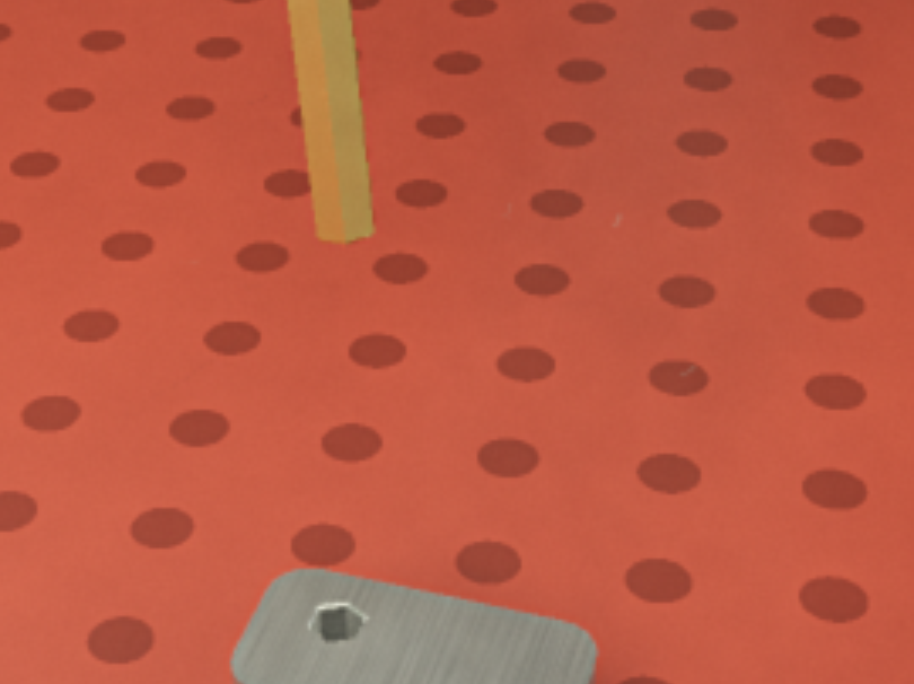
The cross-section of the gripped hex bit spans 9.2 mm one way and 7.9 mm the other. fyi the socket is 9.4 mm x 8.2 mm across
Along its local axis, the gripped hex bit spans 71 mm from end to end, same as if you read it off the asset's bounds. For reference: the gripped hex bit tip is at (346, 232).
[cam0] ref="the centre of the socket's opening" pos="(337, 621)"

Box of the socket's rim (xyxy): [311, 604, 363, 639]
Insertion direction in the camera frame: [0.04, 0.69, 0.72]
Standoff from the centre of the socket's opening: 75.1 mm
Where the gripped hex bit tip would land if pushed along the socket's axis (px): (351, 620)
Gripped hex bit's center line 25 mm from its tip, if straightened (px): (344, 66)

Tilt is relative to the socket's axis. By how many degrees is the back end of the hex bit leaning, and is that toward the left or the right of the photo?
6°, toward the left.

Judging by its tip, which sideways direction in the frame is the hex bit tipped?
Right

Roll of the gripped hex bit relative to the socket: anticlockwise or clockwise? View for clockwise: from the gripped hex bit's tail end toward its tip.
Anticlockwise

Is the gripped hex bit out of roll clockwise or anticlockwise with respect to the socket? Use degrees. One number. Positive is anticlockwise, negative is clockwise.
18

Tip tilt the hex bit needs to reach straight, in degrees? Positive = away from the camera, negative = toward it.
+8°

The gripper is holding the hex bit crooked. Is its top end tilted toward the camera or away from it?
away

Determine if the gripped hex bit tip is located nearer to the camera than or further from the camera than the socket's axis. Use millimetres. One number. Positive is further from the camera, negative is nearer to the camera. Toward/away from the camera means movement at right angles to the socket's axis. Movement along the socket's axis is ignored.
0.3

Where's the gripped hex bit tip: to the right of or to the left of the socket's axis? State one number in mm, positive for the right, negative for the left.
2.3

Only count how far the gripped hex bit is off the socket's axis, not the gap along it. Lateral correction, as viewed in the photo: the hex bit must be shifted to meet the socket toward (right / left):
Left
